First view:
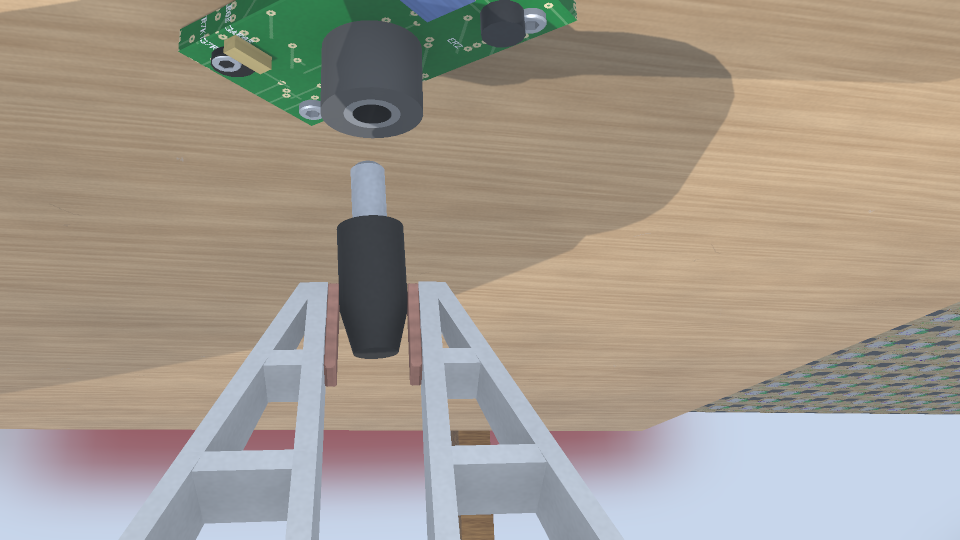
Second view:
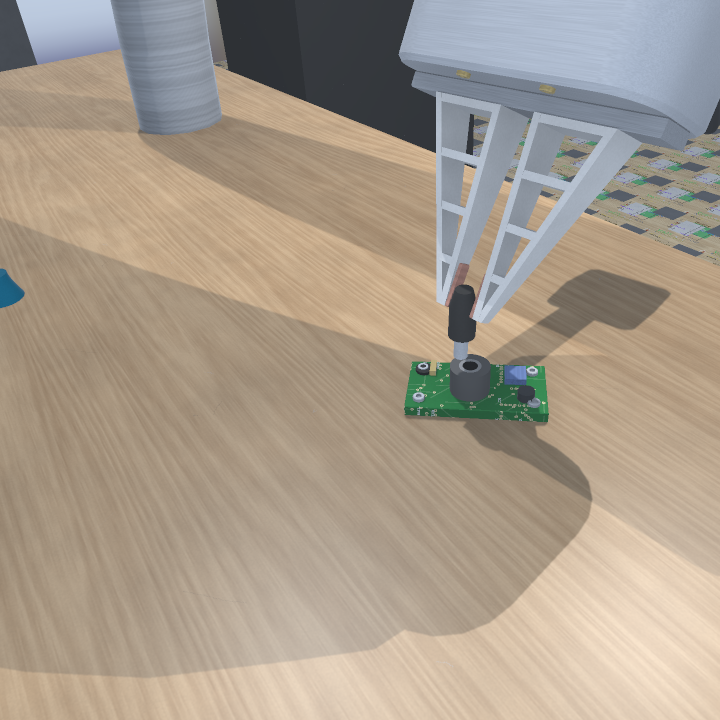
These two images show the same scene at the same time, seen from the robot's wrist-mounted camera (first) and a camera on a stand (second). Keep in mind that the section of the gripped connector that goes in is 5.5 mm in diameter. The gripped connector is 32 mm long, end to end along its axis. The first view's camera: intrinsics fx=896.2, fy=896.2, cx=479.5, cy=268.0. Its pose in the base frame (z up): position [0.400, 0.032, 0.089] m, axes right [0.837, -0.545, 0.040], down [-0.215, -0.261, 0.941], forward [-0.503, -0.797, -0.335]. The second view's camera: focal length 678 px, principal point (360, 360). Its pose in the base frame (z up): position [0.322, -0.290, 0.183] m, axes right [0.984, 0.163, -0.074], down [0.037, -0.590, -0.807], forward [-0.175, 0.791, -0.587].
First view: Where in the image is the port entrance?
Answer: (372, 114)

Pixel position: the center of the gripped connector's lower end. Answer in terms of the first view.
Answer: (367, 165)

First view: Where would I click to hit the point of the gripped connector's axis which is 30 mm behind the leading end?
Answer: (375, 343)

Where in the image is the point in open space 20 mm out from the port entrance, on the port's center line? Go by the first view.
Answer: (372, 229)

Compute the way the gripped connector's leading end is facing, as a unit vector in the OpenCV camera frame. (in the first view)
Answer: [-0.08, -0.94, 0.33]

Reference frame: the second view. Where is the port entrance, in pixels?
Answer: (470, 365)

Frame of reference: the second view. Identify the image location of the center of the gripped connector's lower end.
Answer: (460, 357)

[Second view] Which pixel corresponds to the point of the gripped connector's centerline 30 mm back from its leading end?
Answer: (464, 292)

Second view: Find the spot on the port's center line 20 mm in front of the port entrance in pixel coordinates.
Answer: (471, 324)

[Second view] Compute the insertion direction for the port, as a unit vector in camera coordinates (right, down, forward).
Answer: [0.07, 0.81, 0.59]

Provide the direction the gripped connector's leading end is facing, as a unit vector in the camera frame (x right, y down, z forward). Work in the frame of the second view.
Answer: [0.04, 0.79, 0.61]

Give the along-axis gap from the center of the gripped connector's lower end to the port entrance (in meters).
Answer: 0.0067 m

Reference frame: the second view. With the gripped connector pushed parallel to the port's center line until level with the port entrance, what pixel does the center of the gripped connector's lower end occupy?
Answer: (460, 370)

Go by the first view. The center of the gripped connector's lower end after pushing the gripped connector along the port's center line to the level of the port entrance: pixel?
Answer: (367, 129)

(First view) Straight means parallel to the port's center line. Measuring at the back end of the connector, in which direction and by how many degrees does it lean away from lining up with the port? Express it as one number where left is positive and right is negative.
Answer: -3°

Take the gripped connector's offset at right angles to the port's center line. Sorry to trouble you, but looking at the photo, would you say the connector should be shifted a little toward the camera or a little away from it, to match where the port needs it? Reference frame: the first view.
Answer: toward

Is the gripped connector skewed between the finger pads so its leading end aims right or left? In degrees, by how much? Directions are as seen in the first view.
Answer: Left, 3°

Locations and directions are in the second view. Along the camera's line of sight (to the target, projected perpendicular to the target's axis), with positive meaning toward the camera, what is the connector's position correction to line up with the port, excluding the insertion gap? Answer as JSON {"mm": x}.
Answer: {"mm": -3.4}

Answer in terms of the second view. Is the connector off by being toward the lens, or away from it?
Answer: Toward the lens, 3.4 mm.
